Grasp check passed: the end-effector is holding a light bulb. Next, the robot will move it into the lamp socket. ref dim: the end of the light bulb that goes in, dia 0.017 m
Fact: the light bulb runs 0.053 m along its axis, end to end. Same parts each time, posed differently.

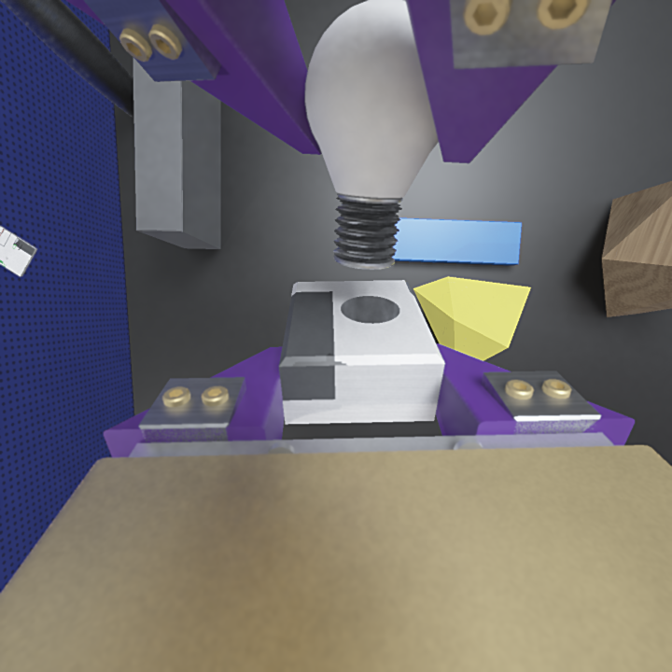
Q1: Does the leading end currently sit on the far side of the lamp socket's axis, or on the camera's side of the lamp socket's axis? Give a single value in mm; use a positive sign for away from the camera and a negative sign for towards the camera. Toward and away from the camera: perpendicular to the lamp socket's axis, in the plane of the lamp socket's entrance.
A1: -5.8
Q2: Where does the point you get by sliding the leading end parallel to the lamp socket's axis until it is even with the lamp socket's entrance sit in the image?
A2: (361, 317)

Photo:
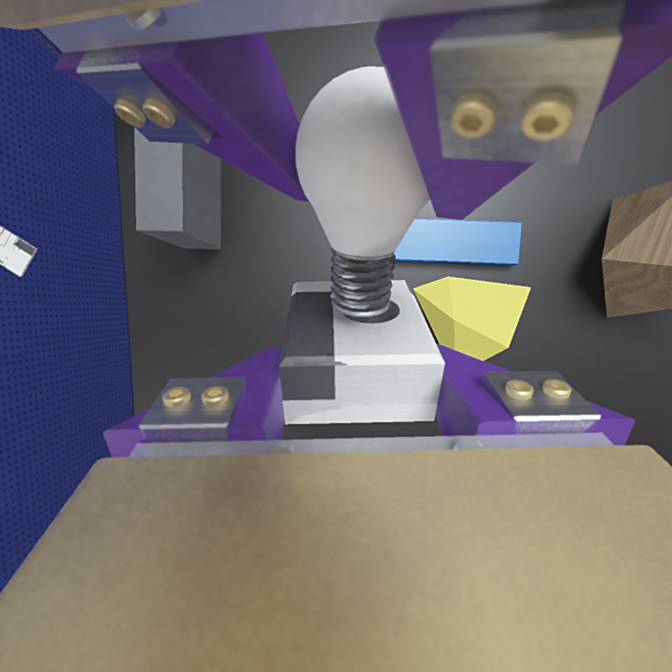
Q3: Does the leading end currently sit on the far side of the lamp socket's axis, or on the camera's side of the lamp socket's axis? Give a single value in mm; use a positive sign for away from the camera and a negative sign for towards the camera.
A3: -7.9
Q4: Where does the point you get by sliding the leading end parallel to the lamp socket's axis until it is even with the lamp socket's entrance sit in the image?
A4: (359, 321)

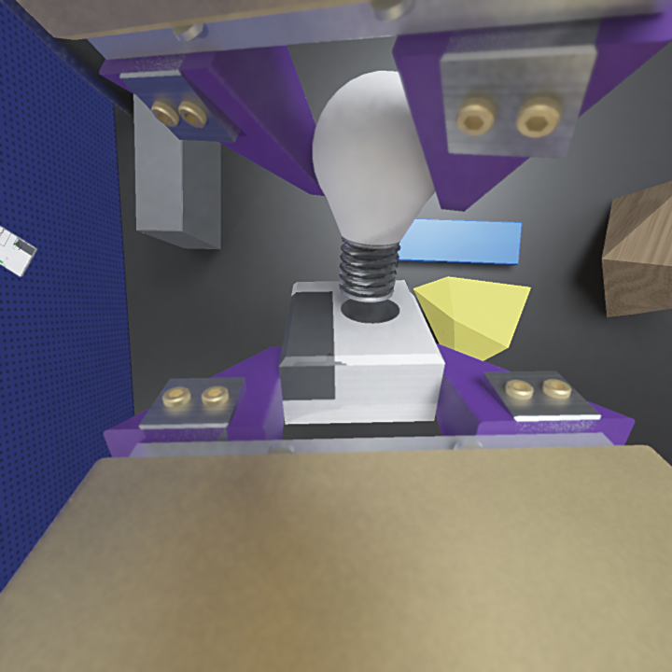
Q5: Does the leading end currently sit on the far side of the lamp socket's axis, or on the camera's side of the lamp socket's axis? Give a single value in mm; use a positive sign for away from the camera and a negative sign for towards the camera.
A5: 0.9
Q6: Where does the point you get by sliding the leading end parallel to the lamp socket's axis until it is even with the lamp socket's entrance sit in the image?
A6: (365, 307)

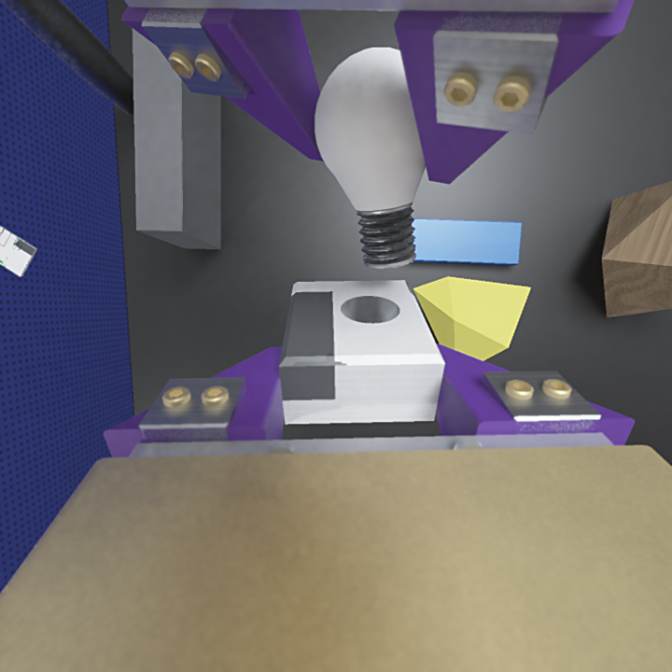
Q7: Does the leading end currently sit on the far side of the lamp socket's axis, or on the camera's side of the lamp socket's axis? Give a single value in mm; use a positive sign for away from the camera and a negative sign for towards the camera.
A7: 11.0
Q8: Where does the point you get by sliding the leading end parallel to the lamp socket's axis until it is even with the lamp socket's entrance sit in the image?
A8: (387, 294)

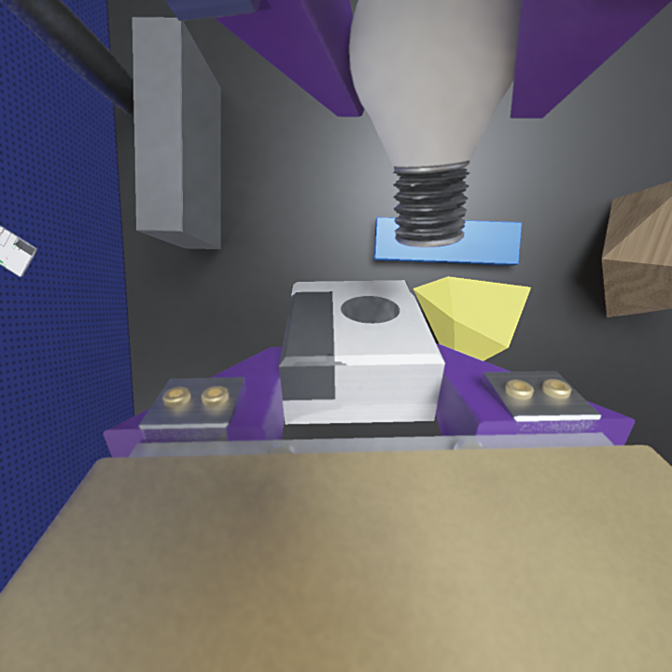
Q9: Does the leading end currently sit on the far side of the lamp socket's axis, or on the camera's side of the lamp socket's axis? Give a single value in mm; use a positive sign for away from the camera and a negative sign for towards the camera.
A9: -9.1
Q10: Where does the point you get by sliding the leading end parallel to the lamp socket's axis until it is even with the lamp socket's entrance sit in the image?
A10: (417, 327)
